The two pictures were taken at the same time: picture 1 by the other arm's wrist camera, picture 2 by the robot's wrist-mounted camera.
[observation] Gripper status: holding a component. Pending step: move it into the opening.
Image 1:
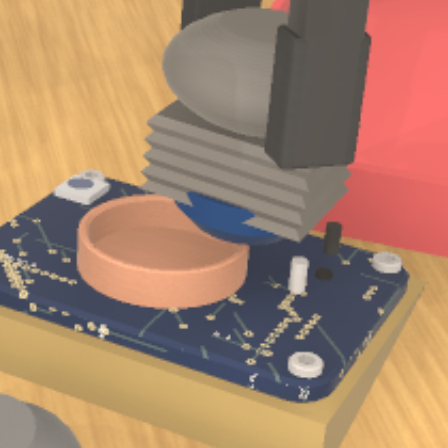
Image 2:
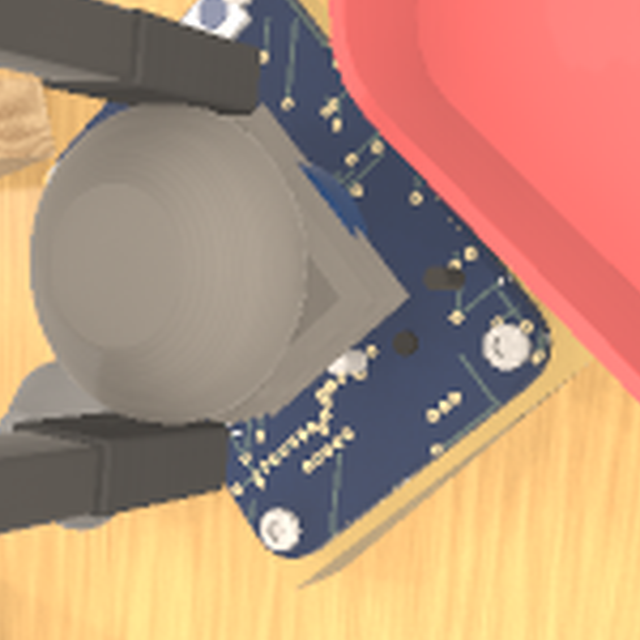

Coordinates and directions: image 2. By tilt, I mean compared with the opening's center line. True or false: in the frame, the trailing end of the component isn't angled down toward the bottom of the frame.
False
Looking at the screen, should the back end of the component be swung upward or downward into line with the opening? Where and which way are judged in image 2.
upward
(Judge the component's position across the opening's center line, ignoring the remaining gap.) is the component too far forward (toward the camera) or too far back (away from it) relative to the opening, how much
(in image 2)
too far forward, 17 mm
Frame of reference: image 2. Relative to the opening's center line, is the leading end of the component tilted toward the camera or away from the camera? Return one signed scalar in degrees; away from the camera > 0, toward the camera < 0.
1
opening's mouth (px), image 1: (164, 230)
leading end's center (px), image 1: (241, 219)
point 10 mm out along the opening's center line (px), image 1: (167, 186)
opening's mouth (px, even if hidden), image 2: (206, 245)
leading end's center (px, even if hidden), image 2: (292, 259)
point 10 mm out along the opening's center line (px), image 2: (168, 243)
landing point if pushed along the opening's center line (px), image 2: (297, 259)
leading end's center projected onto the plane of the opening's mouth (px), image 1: (240, 225)
